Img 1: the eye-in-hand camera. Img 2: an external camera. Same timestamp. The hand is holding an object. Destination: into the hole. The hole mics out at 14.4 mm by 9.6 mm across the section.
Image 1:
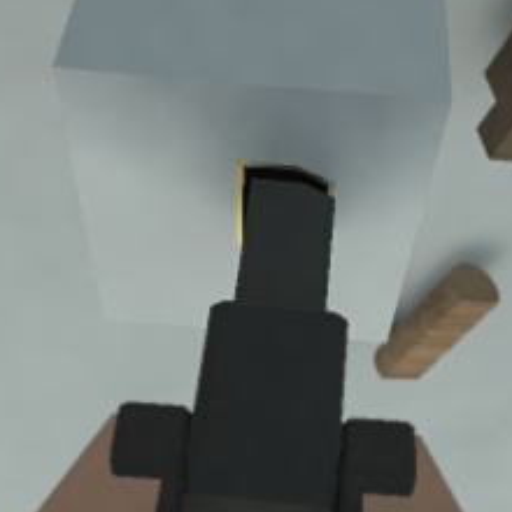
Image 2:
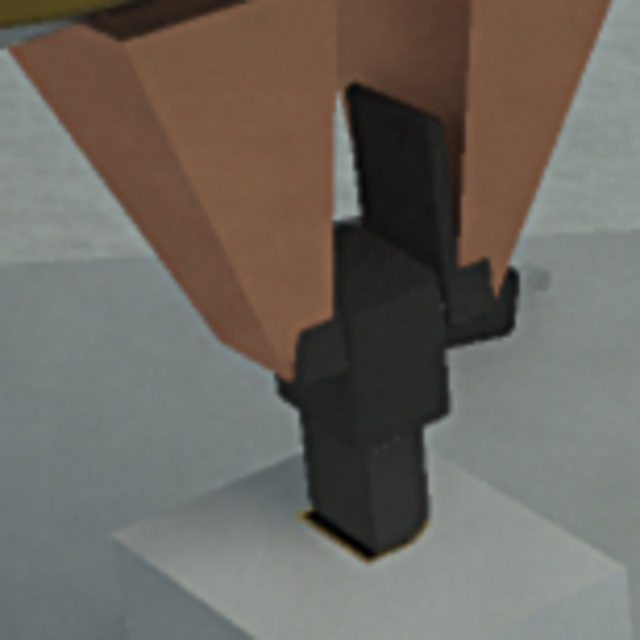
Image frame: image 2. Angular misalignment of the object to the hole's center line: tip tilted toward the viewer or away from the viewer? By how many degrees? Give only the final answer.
away, 4°
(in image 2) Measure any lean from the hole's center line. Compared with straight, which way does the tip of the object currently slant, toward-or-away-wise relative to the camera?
Away from the camera
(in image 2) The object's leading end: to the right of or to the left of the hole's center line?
right
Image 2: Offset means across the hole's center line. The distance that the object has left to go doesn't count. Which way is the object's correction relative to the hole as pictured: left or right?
Left
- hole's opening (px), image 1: (283, 207)
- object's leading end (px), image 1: (291, 215)
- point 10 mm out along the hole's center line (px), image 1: (277, 282)
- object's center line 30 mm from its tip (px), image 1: (261, 482)
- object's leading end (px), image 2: (375, 515)
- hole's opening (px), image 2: (367, 523)
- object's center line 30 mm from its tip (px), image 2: (353, 299)
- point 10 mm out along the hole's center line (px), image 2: (358, 450)
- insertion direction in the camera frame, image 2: [0.08, 0.86, 0.50]
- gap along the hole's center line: 0.8 mm
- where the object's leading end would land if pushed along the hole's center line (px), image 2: (375, 521)
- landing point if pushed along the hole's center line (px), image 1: (292, 210)
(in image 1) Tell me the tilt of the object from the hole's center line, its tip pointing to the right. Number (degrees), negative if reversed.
2
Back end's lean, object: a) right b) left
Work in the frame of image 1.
b
